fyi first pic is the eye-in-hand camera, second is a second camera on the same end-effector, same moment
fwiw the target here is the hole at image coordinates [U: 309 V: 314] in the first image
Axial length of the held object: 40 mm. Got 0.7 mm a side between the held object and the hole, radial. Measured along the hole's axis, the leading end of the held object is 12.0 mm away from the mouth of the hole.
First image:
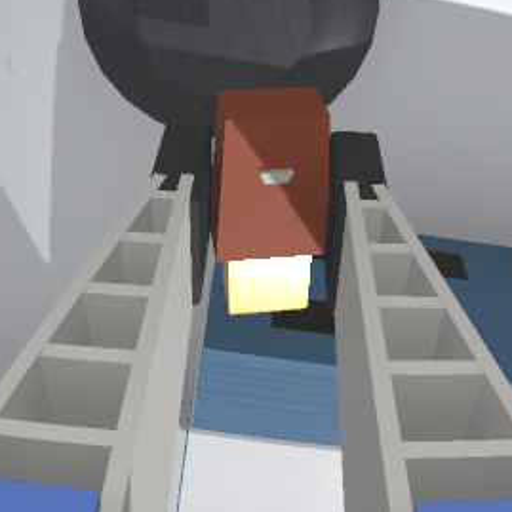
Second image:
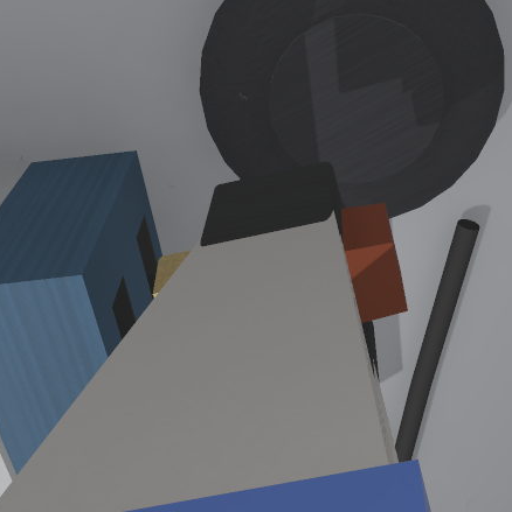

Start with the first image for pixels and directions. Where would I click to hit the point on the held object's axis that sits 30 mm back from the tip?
(270, 156)

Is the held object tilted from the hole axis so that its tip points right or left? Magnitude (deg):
Right, 7 deg

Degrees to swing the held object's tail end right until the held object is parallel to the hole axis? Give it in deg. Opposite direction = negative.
7

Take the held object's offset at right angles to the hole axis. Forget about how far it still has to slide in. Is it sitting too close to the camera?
Yes

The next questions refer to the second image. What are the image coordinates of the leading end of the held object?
(170, 303)

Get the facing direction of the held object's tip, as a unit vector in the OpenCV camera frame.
[-0.97, 0.20, 0.09]

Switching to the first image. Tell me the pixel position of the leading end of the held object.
(264, 296)

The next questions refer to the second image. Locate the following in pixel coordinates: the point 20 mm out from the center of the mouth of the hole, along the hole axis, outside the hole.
(230, 312)

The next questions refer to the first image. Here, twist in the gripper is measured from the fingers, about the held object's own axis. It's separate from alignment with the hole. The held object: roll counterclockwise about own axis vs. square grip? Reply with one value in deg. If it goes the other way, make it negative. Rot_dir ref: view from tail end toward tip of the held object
11

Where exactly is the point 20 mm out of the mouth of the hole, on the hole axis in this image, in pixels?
(329, 236)

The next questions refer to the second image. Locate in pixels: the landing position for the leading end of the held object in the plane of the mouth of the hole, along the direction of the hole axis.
(101, 311)

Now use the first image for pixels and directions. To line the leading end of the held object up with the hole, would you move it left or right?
Right

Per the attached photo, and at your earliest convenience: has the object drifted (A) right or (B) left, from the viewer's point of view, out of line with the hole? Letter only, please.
B

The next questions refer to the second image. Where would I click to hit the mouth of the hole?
(127, 324)

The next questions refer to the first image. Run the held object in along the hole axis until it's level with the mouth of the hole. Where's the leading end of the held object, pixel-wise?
(254, 343)

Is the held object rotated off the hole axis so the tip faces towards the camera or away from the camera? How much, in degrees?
Away, 3 deg

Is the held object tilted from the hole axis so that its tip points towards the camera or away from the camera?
Away

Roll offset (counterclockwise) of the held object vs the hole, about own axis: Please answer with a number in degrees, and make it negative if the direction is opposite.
11

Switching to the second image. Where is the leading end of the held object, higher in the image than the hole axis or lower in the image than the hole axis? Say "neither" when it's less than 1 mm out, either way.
Higher

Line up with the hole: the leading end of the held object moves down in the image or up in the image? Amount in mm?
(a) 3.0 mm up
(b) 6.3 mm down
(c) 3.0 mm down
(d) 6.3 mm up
c
